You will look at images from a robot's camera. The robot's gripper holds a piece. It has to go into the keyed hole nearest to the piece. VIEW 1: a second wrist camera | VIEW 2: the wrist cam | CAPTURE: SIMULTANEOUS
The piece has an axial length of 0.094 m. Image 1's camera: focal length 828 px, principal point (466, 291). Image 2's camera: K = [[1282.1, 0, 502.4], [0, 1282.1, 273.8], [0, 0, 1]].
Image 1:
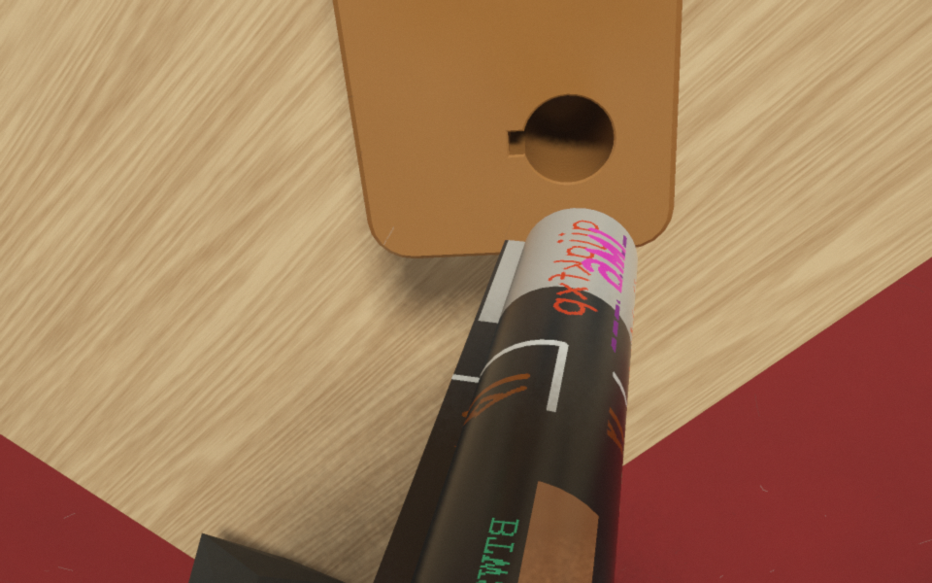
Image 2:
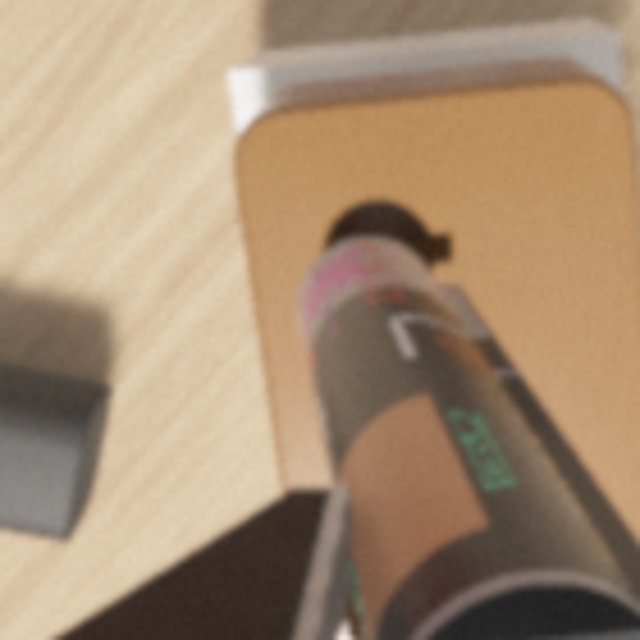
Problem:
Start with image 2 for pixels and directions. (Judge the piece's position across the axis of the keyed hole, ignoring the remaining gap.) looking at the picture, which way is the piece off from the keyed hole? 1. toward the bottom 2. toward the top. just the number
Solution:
2

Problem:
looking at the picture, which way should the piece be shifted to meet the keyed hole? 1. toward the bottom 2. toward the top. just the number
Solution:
1

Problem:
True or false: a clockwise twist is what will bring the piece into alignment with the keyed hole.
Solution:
False

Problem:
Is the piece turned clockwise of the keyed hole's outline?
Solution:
Yes.

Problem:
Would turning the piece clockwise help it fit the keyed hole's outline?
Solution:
No.

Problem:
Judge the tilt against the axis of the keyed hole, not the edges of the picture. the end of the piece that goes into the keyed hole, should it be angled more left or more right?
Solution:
right

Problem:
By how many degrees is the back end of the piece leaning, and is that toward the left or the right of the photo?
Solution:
8°, toward the right.
